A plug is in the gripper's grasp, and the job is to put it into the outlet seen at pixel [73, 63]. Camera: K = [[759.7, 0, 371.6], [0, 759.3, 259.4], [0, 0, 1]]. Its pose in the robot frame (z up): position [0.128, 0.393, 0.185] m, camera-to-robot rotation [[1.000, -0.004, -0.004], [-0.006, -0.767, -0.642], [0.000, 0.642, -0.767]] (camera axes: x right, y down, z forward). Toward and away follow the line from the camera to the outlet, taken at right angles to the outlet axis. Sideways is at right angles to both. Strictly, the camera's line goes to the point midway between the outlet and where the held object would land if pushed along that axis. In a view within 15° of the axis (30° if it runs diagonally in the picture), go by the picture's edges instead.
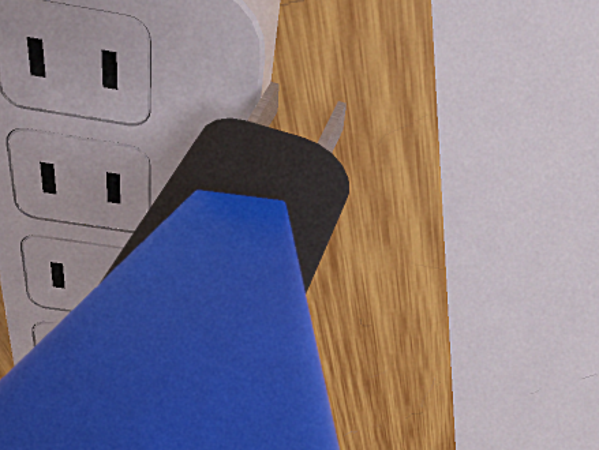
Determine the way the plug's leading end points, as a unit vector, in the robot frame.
[0.27, 0.15, -0.95]

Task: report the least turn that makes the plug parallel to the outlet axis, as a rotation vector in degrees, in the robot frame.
[-9, 16, 0]

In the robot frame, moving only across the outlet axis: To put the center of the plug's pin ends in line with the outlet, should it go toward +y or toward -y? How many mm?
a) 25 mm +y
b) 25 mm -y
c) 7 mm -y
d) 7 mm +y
d

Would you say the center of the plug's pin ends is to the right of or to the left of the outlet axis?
right

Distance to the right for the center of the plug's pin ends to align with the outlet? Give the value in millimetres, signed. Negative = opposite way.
-40

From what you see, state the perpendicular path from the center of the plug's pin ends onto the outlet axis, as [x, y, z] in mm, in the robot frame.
[-41.7, 7.2, 0.0]

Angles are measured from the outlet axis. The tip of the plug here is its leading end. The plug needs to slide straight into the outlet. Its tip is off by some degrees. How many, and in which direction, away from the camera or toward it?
15.1 degrees, toward the camera.

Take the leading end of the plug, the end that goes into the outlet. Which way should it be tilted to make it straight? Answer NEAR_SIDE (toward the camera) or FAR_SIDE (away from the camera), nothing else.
FAR_SIDE

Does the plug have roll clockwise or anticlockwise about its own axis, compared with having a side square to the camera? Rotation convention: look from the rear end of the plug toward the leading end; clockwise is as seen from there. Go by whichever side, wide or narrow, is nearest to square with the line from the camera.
anticlockwise

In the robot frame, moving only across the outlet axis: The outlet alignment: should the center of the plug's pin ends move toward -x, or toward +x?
-x

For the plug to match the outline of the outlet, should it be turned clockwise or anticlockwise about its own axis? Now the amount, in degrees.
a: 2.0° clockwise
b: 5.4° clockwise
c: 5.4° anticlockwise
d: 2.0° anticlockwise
a

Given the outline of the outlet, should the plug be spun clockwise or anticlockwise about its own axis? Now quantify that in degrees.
2.0° clockwise
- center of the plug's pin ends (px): x=308, y=104
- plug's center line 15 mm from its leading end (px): x=279, y=157
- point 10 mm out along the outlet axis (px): x=55, y=90
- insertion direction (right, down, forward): [0.00, -0.64, 0.77]
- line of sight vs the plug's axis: 42.2°
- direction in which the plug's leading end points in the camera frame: [0.27, -0.73, 0.63]
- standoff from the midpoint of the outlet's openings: 2 mm
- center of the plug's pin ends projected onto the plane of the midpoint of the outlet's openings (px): x=308, y=98
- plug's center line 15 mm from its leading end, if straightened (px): x=302, y=148
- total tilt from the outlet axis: 18.0°
